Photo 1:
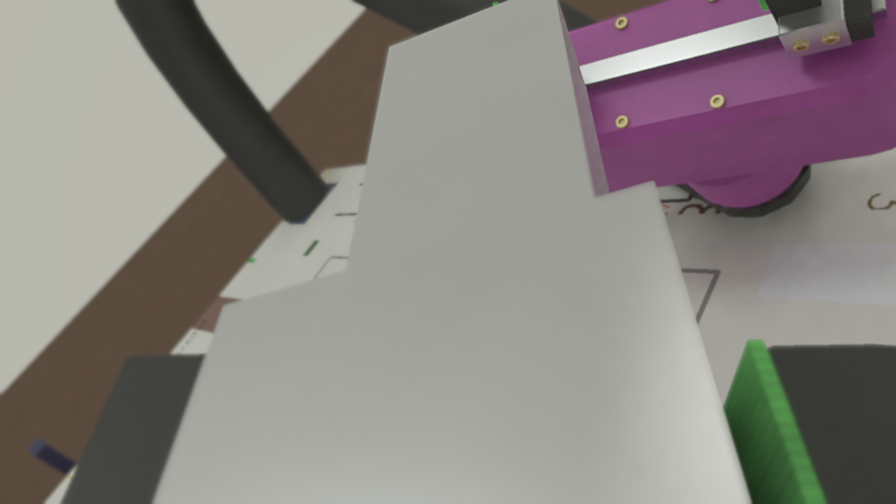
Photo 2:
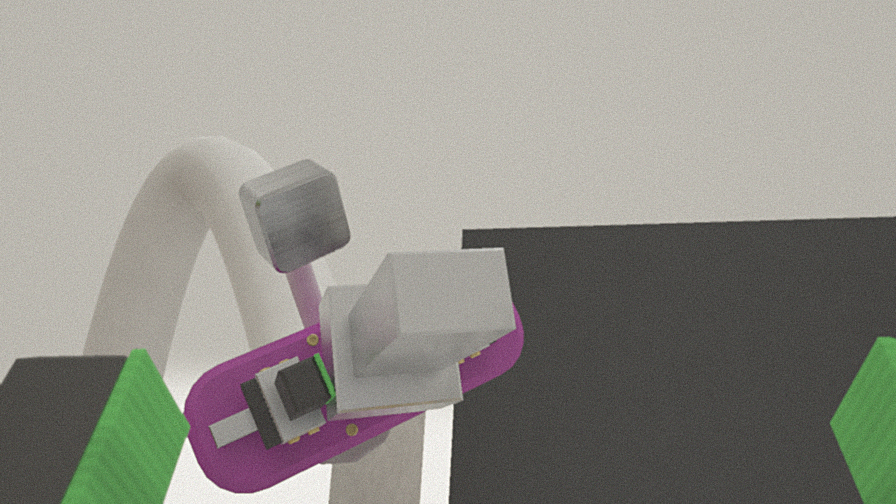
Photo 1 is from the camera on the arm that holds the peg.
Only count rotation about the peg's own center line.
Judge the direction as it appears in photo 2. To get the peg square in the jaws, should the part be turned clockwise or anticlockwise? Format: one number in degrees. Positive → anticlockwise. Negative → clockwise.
19
